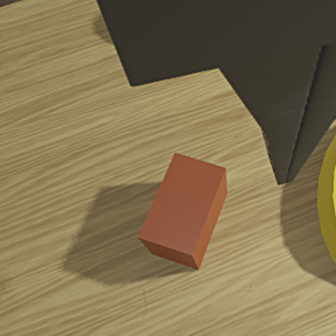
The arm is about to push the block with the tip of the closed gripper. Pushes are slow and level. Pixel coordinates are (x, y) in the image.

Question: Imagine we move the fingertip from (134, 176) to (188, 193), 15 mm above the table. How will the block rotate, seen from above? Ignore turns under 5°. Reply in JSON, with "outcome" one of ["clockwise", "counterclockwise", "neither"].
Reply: {"outcome": "clockwise"}
